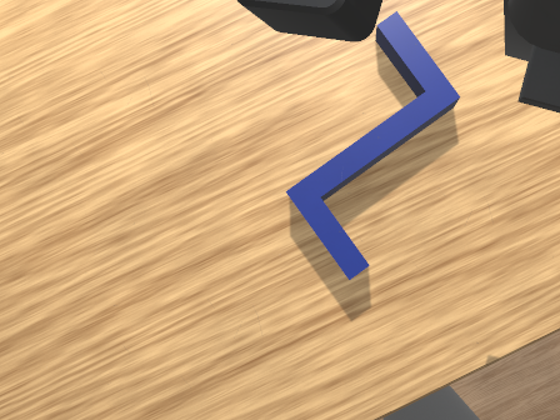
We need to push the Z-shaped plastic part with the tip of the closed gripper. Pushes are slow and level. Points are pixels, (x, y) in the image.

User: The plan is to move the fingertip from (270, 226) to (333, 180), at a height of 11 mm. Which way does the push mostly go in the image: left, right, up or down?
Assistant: right

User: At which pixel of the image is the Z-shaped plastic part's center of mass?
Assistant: (372, 148)

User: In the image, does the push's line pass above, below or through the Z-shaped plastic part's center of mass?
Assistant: Through it

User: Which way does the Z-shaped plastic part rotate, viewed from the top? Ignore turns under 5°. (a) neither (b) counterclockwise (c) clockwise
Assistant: a
